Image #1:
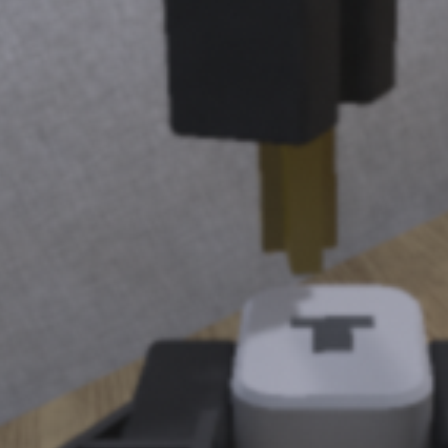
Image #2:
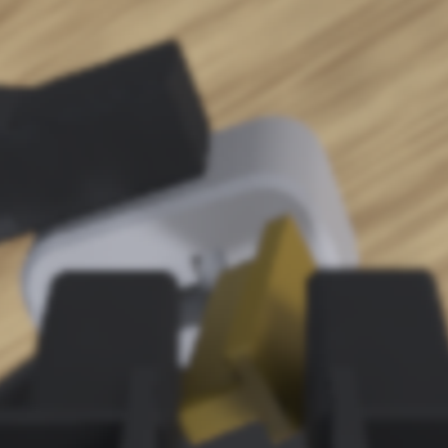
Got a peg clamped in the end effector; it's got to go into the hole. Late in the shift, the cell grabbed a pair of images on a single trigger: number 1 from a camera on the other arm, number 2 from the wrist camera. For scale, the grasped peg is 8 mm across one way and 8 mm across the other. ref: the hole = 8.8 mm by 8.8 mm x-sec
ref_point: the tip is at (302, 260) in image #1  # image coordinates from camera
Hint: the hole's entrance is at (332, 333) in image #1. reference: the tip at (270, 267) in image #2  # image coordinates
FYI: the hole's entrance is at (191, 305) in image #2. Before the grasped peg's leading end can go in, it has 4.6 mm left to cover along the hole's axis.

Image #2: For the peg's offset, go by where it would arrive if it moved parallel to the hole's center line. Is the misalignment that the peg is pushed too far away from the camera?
No

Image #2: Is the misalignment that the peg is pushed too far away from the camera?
No

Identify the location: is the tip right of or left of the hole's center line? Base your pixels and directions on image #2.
Right

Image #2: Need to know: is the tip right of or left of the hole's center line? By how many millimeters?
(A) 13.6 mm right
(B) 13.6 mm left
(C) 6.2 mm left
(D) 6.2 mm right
D

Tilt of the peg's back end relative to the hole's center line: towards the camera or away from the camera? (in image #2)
Away

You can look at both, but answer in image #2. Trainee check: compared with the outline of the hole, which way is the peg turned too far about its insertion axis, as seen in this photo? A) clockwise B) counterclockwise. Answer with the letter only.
B

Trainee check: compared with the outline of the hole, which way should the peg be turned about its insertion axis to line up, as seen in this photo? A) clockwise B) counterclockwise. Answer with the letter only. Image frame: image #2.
A
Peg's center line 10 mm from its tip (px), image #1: (300, 172)
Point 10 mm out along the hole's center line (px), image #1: (332, 241)
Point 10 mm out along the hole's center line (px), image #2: (181, 356)
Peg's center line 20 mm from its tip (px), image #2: (236, 380)
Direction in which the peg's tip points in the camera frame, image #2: [0.16, -0.47, 0.87]
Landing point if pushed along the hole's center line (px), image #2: (272, 246)
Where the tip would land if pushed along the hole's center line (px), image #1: (302, 300)
